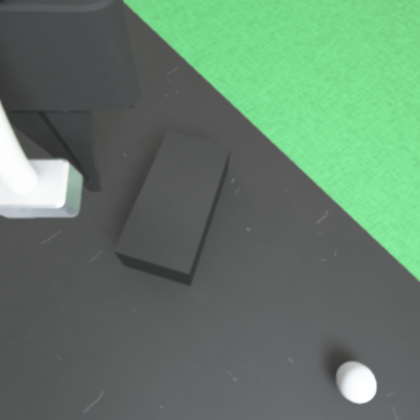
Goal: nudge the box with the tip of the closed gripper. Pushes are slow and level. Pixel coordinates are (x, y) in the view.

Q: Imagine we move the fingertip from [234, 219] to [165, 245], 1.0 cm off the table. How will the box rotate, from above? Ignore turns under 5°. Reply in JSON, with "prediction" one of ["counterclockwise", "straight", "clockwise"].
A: {"prediction": "clockwise"}
